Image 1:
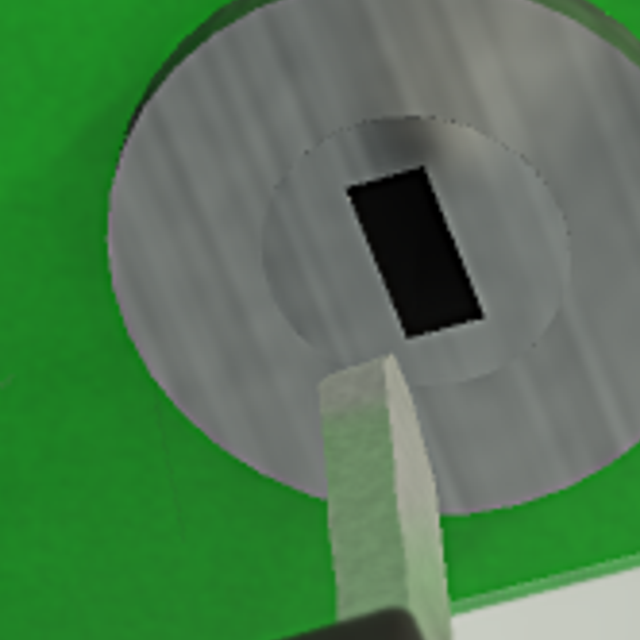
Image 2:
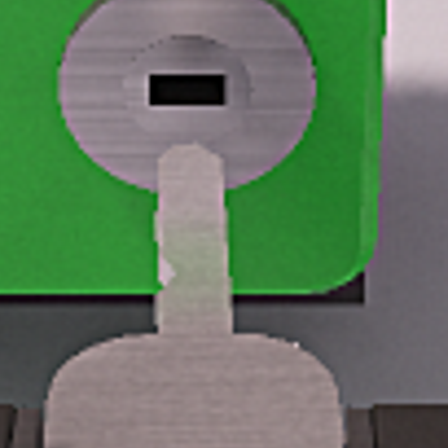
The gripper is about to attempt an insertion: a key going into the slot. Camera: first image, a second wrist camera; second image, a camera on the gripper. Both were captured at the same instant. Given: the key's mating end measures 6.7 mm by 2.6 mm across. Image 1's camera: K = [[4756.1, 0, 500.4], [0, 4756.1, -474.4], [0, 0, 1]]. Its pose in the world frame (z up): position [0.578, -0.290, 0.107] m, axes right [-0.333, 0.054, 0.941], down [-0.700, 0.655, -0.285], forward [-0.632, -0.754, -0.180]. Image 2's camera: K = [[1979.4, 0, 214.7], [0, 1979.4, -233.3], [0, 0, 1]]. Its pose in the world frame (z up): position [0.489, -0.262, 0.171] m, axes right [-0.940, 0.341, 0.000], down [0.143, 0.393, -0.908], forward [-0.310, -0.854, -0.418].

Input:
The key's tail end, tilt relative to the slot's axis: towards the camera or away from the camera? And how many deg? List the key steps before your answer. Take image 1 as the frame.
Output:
If it were straight, the key would be seen about 33° from end-on
It's seen about 31° from end-on
Its tail end leans 33 - 31 = 2° towards the camera, so its tip points away from the camera
Final answer: 2 degrees towards

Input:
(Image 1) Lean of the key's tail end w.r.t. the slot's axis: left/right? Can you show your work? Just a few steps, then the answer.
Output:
Tip at (369, 385)
10 mm back along its center line: (383, 527)
If it were straight, that would be at (346, 531)
The difference has a component of 36.2 px right
At about 26.99 px/mm, that's 36.2 / 26.99 = 1.3 mm
Its tail end leans asin(1.3 / 10) = 7° that way, so its tip points left
Final answer: Right

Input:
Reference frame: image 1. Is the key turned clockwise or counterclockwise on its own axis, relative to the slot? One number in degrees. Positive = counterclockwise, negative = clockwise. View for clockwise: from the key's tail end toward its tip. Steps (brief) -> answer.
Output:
Across its tip, its midline runs from (338, 396) to (401, 373)
Matched to the slot, that would run from (338, 396) to (401, 373)
So it's rolled about 0°
Final answer: 0

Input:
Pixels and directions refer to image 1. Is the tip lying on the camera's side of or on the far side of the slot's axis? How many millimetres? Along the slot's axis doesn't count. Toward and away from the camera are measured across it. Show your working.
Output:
Image 1: tip at (369, 385), slot at (415, 252)
Image 2: tip at (185, 156), slot at (187, 89)
Let g be the gap along the axis, d the offset away from image 1's camera, and s the offset to the right in image 1
s ≈ -1.0 mm
In image 1 it looks 5.3 mm out along the axis: 0.52 g + 0.86 d = 5.3
In image 2 it looks 0.0 mm across the axis (right is positive): 0.9 d + 0.44 s = 0.0
Solving: g = 9.4 mm, d = 0.5 mm
Final answer: 0.5 mm to the far side
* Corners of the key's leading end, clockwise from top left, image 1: (329, 375), (393, 353), (410, 394), (346, 416)
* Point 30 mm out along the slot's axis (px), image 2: (182, 290)
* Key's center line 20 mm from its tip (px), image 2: (188, 269)
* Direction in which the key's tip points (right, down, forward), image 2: [-0.03, -0.29, 0.96]
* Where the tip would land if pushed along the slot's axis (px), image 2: (186, 99)
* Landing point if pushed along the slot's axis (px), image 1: (390, 258)

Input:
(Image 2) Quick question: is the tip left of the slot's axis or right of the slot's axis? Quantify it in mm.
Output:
0.0 mm
